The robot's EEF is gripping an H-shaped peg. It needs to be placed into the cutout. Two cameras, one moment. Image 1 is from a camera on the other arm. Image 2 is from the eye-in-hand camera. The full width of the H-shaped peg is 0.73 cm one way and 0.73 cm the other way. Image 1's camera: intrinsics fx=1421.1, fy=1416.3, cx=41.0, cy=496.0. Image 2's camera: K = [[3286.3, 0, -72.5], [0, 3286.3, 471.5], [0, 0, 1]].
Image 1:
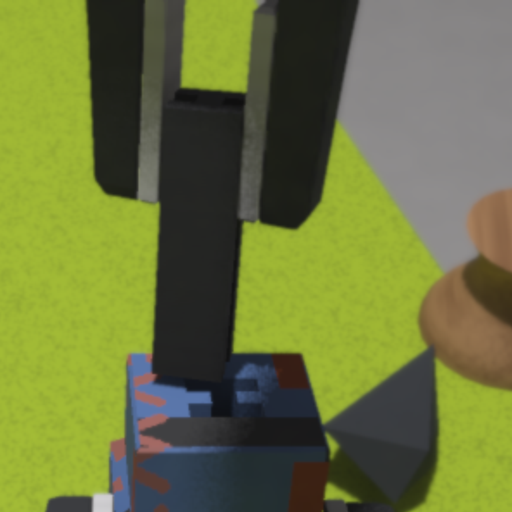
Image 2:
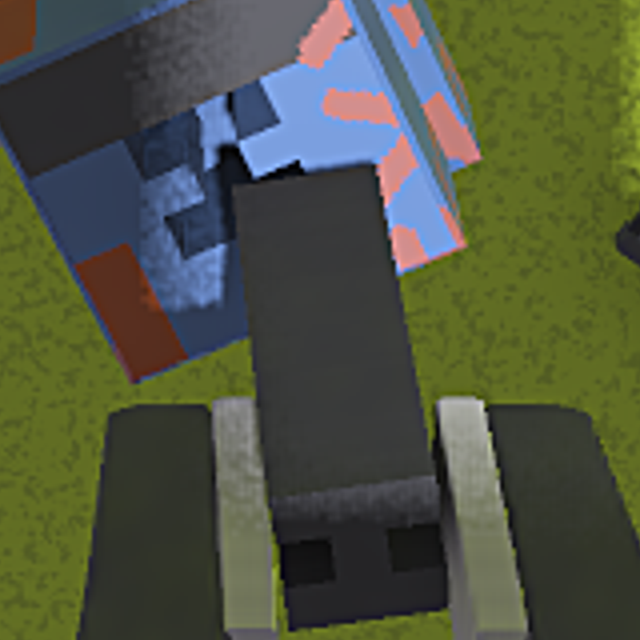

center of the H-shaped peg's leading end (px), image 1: (192, 362)
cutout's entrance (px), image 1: (223, 397)
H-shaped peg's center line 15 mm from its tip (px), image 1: (201, 226)
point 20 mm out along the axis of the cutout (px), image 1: (238, 217)
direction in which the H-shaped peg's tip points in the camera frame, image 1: [0.00, 0.85, 0.52]
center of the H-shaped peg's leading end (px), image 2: (313, 237)
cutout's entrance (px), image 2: (221, 170)
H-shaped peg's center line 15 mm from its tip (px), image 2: (337, 398)
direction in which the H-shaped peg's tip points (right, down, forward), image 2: [0.02, -0.56, 0.83]
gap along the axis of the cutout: 1 mm
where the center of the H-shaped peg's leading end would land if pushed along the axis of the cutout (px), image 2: (312, 227)
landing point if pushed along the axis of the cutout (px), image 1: (191, 372)
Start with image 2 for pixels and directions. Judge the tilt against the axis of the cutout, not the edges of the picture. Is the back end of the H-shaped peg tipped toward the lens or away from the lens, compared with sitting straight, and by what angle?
Away from the lens, 4°
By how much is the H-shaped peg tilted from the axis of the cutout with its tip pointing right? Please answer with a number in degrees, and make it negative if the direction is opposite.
-1
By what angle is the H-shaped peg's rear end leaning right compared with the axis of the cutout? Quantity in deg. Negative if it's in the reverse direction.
1
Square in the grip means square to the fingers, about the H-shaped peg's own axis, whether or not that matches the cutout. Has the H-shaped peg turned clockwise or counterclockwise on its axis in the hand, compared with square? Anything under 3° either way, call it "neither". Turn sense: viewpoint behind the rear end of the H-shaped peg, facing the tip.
counterclockwise
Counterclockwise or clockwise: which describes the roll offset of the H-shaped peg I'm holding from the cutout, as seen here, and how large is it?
Clockwise, 16°.
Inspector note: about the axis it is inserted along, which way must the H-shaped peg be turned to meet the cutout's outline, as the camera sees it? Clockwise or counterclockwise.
counterclockwise
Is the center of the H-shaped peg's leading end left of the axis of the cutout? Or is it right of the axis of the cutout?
right
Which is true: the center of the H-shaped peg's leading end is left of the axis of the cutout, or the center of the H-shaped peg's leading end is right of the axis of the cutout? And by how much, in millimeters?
right, 4 mm
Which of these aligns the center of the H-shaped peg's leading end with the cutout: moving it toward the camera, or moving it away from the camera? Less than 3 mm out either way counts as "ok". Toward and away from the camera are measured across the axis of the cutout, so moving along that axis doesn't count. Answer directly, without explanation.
toward
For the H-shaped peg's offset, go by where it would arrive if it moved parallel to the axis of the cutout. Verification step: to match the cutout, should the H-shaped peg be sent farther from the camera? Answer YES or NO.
NO
